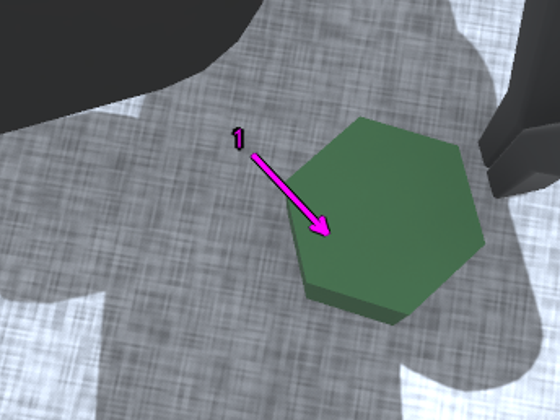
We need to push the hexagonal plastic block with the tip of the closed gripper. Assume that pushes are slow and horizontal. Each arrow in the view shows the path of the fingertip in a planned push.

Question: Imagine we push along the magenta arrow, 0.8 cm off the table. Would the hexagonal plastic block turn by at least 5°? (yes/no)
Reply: yes
